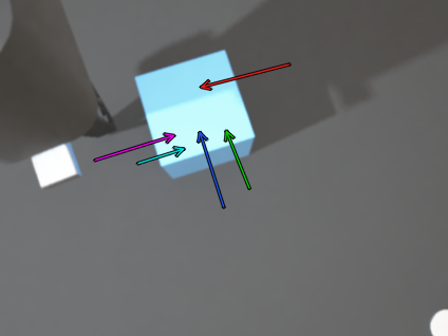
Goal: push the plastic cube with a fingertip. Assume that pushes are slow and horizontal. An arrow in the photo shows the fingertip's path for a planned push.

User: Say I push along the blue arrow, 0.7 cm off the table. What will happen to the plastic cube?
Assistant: It slides along with almost no turn.
